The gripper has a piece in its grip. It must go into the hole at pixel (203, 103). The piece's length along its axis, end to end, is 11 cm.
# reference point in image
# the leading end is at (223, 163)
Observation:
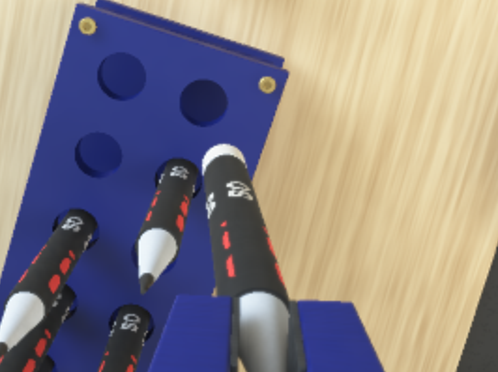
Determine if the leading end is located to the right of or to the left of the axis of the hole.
Right
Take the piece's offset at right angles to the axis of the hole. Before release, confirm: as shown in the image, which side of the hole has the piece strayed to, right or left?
Right
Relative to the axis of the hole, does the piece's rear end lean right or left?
Right
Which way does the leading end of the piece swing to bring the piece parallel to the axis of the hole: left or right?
Right
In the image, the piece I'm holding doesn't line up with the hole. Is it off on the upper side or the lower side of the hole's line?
lower
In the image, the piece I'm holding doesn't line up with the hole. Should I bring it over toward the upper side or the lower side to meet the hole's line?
upper
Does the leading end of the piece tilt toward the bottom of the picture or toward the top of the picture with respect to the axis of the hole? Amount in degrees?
0°
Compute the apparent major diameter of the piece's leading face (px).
35
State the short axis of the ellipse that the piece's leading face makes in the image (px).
33
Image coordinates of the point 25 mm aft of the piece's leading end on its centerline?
(229, 193)
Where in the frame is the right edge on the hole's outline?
(227, 103)
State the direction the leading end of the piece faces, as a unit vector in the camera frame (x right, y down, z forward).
[-0.08, -0.21, 0.97]
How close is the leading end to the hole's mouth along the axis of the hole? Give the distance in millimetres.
Unclear from nearly end-on: about 29 to 53 mm. A look from the side would help.
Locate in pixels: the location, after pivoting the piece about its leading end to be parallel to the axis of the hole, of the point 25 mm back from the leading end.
(219, 194)
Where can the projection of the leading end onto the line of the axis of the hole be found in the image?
(194, 133)
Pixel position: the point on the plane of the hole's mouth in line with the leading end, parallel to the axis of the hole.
(227, 128)
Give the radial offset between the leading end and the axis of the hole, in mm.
11
